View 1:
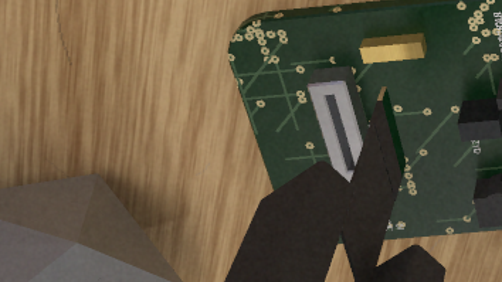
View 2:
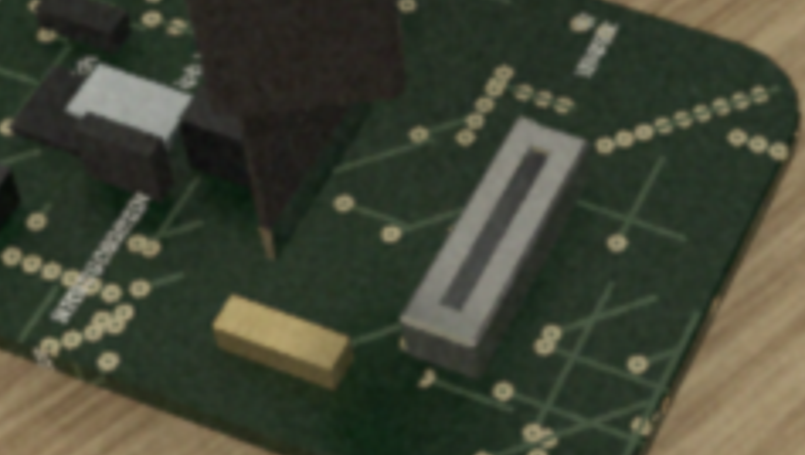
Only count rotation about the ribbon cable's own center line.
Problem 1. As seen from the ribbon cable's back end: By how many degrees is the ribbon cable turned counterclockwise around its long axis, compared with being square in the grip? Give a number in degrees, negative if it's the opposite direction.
-31
